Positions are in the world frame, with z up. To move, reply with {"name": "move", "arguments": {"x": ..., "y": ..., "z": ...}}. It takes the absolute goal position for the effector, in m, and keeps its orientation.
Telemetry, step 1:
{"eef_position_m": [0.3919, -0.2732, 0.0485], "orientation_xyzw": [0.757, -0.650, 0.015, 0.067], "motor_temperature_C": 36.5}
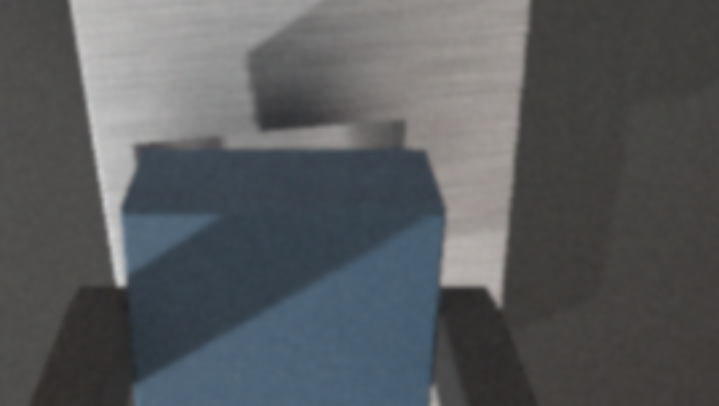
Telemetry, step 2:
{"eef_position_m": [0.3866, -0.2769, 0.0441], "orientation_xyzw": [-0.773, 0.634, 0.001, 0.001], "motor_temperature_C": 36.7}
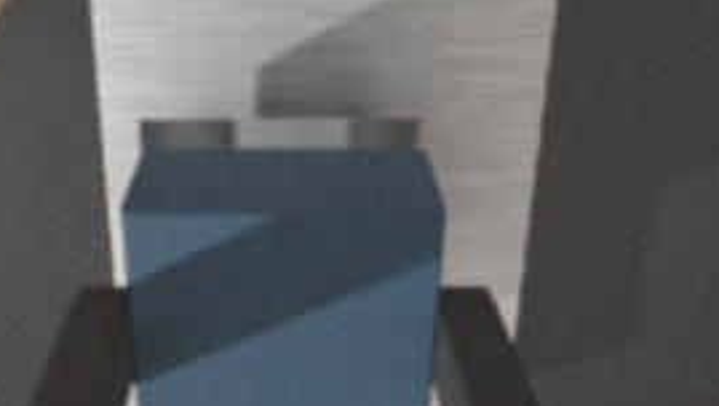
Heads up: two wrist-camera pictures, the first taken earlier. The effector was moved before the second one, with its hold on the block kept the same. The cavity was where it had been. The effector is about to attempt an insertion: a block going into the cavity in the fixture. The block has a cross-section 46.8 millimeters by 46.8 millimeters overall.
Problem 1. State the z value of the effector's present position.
0.0441
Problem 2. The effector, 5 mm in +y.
{"name": "move", "arguments": {"x": 0.3866, "y": -0.2719, "z": 0.0441}}
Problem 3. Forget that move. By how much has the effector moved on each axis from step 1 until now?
[-0.0053, -0.0037, -0.0044]
